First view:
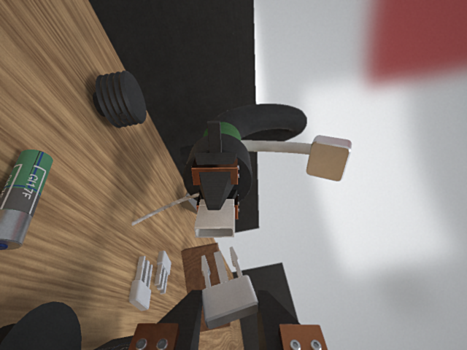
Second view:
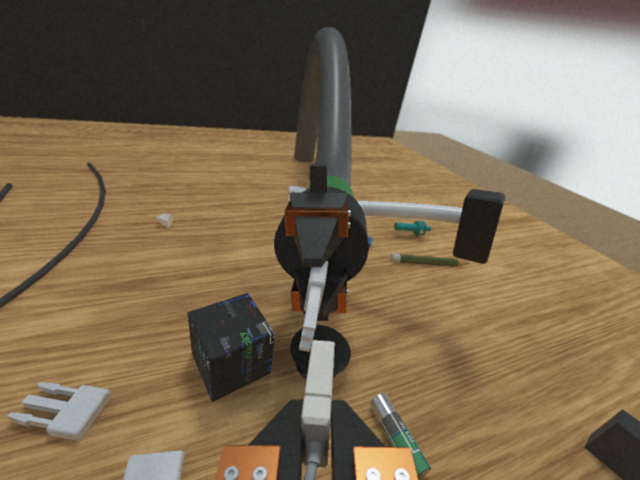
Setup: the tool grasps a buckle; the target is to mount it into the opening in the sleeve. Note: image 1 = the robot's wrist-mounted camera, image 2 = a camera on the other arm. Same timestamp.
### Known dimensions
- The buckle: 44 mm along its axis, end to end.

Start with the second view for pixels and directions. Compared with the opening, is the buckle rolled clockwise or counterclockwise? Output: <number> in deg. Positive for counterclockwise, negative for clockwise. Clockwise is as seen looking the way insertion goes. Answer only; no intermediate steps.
9
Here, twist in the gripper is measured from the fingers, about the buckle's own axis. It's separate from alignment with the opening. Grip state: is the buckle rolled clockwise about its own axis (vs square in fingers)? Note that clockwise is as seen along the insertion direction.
No
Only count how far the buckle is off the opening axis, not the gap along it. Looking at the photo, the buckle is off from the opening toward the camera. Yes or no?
Yes
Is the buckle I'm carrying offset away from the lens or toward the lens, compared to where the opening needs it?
It's offset toward the lens.
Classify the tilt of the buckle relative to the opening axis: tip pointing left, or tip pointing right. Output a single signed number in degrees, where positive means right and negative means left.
0
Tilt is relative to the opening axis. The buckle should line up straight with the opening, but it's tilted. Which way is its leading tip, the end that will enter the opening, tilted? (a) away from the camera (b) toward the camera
a
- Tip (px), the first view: [217, 254]
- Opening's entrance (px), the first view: [214, 232]
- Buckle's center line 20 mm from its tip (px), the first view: [223, 278]
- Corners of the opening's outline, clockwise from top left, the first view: [195, 229], [232, 228], [232, 236], [196, 236]
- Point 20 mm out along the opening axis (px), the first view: [212, 254]
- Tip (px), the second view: [306, 339]
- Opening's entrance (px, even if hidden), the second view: [322, 363]
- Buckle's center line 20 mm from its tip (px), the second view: [312, 306]
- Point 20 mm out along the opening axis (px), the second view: [325, 332]
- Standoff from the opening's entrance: 1.14 cm
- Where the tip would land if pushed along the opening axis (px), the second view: [303, 357]
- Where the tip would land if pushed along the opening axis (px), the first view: [218, 242]
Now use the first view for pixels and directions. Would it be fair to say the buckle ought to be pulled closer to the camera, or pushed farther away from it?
pulled
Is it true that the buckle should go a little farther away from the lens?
No
